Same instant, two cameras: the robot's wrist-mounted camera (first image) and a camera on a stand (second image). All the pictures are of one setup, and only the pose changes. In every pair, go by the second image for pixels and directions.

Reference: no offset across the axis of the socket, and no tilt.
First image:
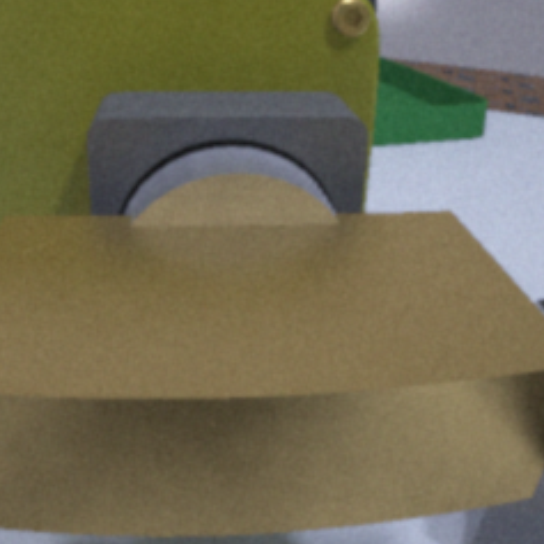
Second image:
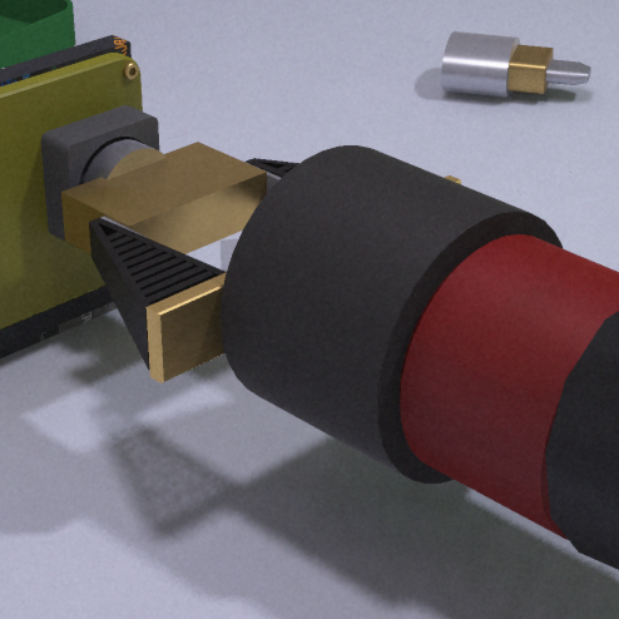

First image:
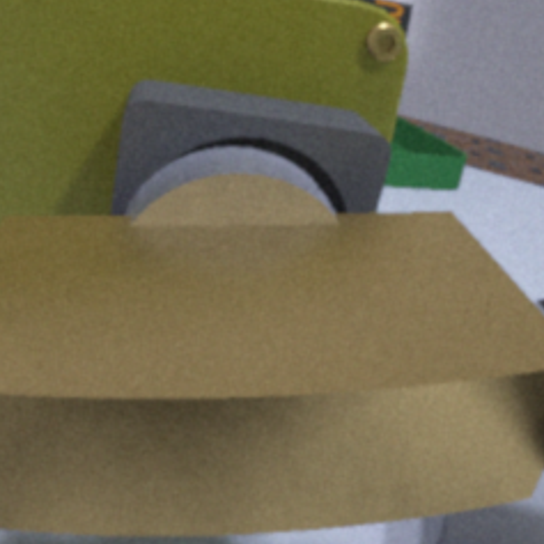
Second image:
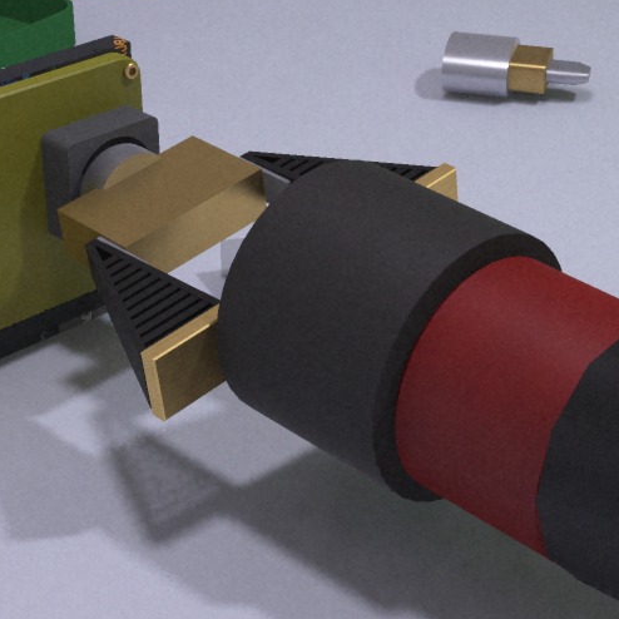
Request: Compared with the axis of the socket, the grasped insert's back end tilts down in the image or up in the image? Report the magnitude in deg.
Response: Down, 1°

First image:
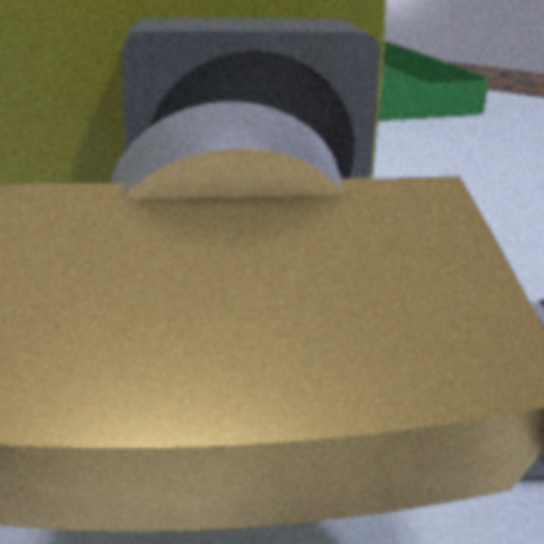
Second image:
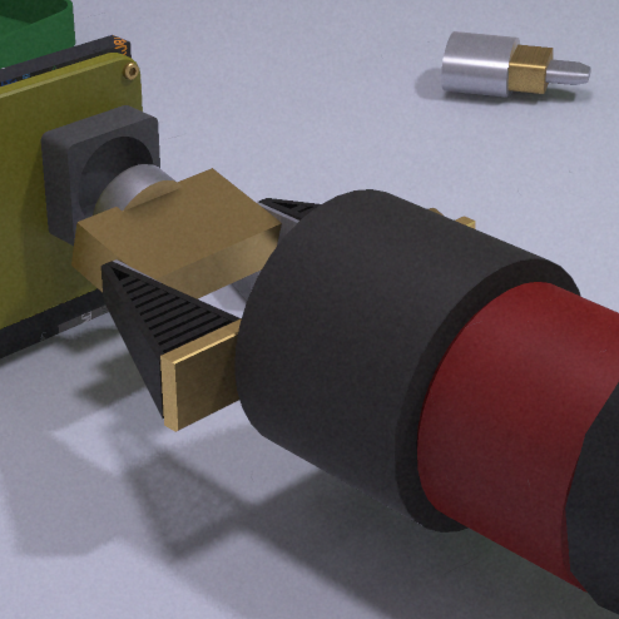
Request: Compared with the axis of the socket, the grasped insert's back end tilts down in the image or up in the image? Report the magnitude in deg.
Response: Down, 12°

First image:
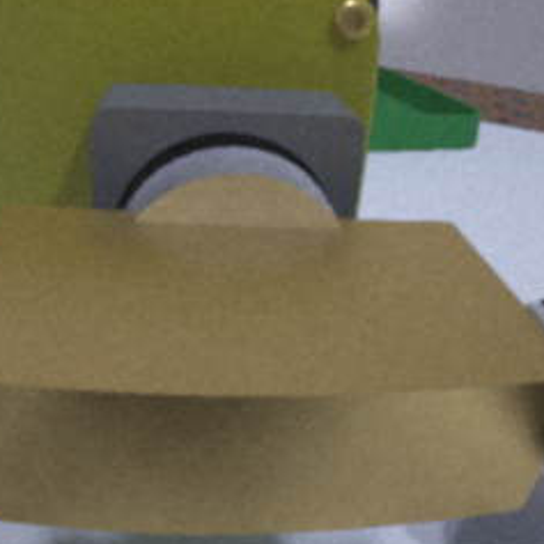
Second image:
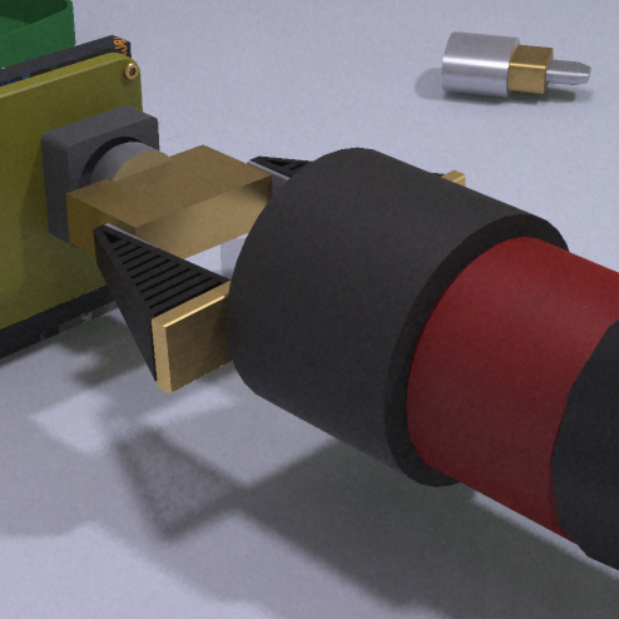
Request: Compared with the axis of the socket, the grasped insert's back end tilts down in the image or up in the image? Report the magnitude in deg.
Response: 0°

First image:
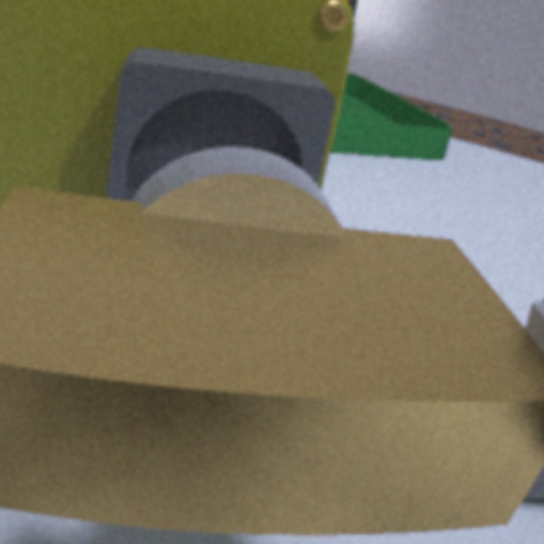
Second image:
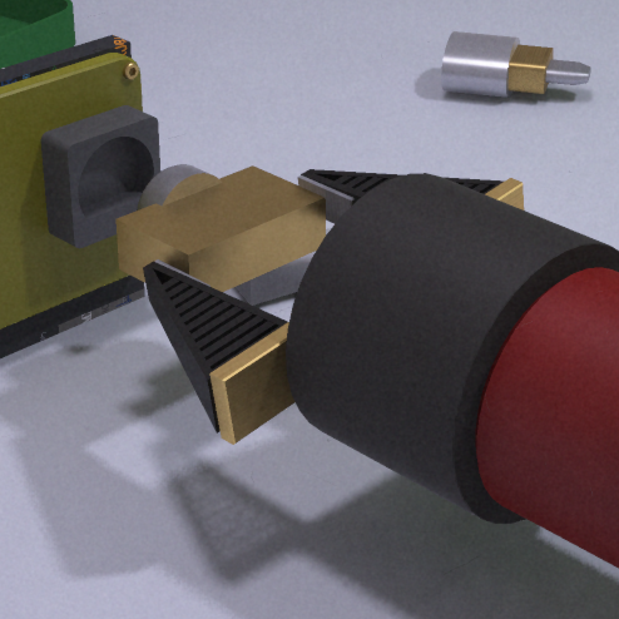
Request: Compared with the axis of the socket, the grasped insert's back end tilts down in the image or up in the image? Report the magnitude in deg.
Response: 0°
